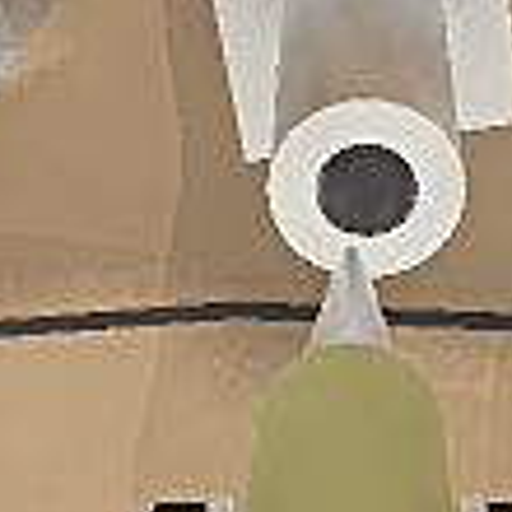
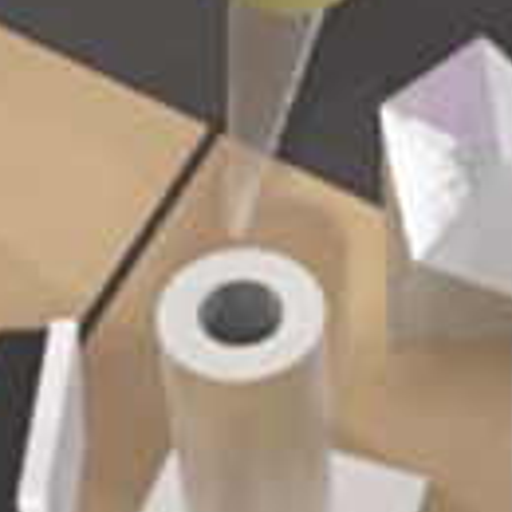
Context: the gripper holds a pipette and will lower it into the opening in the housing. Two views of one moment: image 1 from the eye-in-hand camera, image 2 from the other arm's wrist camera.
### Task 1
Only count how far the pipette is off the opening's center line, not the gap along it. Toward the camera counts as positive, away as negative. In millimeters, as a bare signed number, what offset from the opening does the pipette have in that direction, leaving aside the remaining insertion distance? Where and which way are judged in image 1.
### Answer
-1.0
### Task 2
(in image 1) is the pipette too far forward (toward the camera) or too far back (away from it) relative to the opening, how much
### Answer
too far back, 1.0 mm
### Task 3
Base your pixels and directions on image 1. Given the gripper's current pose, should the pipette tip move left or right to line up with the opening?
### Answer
Right
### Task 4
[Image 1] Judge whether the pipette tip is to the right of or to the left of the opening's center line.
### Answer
Left
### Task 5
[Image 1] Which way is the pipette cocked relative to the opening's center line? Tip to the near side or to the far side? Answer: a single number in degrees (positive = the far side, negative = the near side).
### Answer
11
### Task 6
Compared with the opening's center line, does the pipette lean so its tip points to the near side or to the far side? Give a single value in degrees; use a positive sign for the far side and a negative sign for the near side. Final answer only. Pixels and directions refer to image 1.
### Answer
11
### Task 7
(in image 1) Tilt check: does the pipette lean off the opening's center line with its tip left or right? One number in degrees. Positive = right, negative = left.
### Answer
0
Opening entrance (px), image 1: (366, 190)
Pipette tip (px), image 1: (351, 256)
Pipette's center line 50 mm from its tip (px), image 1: (349, 434)
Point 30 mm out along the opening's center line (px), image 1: (369, 324)
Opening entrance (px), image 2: (240, 312)
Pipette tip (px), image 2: (234, 231)
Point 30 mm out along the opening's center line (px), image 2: (226, 154)
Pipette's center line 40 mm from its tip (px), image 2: (274, 19)
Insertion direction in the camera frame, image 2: [0.04, 0.70, 0.71]
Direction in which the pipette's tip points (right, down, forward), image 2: [-0.14, 0.63, 0.77]
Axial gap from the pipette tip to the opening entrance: 13.9 mm
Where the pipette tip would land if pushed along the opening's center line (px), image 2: (241, 301)
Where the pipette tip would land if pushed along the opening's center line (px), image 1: (351, 198)
